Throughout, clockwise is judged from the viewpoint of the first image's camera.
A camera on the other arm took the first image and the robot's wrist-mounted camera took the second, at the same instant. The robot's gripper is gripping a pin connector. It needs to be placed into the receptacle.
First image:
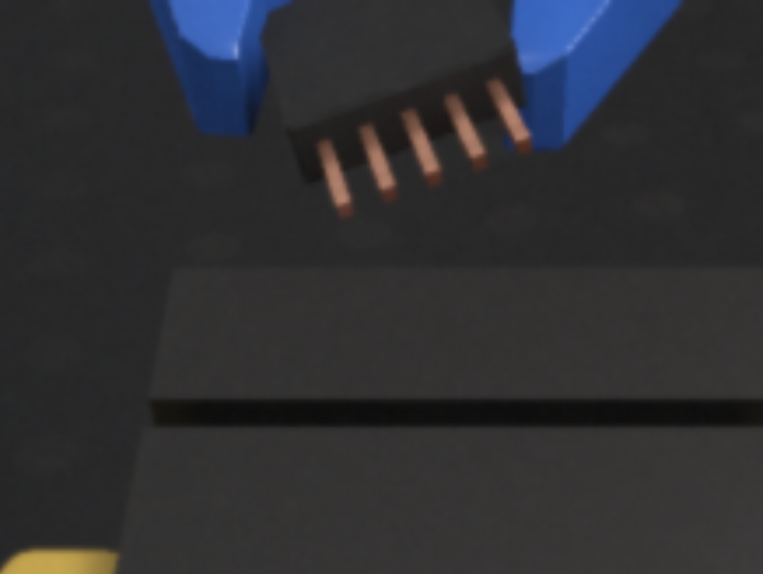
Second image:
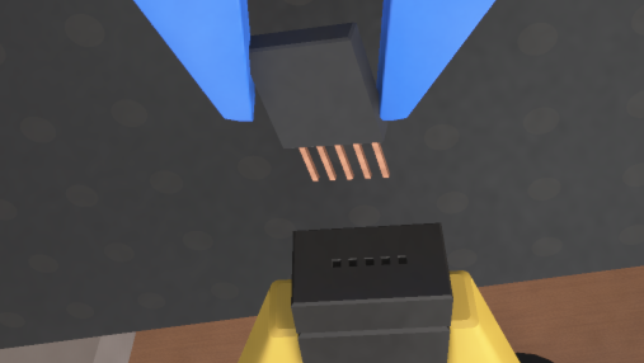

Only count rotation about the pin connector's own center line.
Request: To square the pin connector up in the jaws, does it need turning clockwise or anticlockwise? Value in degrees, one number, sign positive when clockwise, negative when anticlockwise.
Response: 14

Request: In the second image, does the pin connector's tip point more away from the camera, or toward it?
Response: away

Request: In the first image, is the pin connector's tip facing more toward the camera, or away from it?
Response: toward

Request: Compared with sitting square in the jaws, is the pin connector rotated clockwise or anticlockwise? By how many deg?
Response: anticlockwise, 14°
